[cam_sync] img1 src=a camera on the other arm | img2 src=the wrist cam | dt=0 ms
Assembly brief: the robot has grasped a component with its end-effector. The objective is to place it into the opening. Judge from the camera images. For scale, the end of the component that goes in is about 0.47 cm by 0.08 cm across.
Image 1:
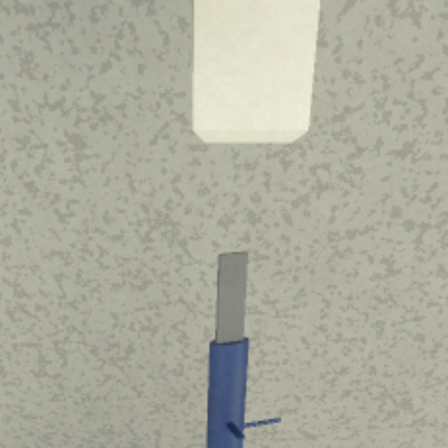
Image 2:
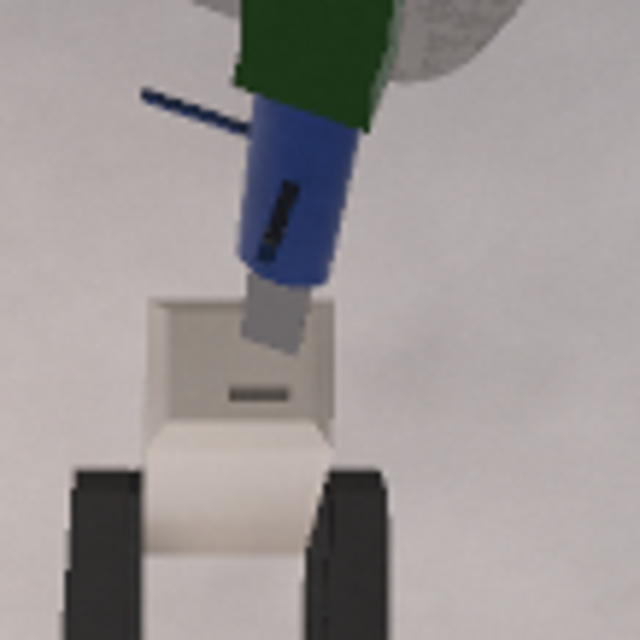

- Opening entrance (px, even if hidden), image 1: [235, 139]
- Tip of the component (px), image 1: [233, 253]
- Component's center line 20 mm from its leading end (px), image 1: [228, 371]
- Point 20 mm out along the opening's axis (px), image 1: [230, 276]
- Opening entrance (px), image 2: [260, 393]
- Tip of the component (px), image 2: [269, 342]
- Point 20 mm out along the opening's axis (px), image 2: [276, 295]
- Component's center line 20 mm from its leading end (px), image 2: [288, 227]
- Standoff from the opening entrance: 15.8 mm
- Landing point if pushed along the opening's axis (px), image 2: [257, 415]
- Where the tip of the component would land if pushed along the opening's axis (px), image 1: [238, 141]
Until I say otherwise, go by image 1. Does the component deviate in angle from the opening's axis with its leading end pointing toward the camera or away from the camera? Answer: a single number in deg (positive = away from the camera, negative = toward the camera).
0
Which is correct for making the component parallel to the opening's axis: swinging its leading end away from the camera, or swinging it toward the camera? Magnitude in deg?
0°
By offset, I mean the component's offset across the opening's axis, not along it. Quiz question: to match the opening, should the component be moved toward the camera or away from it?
Away from it
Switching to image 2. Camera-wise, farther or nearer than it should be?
Nearer
